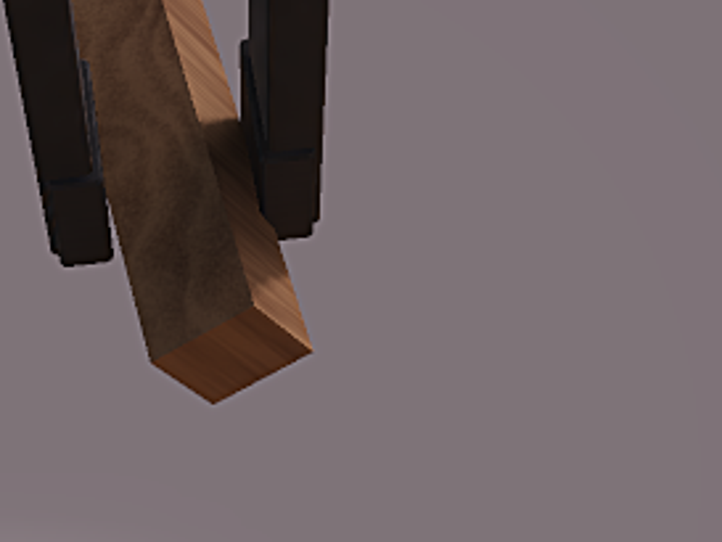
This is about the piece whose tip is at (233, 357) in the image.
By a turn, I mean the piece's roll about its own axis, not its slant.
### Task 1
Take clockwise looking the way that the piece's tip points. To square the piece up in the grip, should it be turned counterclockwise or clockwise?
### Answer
counterclockwise
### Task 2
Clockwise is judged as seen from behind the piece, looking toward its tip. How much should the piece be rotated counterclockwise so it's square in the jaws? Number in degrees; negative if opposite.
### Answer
30
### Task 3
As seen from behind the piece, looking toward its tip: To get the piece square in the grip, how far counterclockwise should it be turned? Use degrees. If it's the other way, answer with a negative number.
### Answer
30
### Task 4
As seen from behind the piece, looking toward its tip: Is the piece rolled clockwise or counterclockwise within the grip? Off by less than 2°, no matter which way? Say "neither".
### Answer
clockwise
